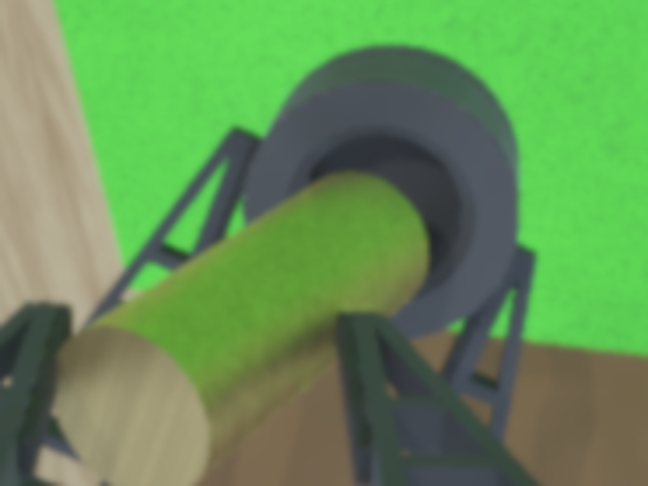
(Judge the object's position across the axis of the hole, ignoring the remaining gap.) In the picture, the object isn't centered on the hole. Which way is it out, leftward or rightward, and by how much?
Leftward, 2 mm
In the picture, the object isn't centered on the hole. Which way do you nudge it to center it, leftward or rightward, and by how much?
Rightward, 2 mm
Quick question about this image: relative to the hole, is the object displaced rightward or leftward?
It's displaced leftward.
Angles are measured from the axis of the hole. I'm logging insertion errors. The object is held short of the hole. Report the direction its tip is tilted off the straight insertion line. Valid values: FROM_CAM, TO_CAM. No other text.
TO_CAM
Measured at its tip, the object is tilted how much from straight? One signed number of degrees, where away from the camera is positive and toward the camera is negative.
-5.9°
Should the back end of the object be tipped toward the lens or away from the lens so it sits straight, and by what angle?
Toward the lens, 5.9°
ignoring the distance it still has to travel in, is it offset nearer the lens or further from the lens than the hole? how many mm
further from the lens, 1 mm
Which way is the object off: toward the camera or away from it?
Away from the camera, 1 mm.
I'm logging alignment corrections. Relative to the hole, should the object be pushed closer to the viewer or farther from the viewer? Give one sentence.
It should be pushed closer to the viewer.
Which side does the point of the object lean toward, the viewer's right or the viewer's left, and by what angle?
The viewer's right, 20.6°
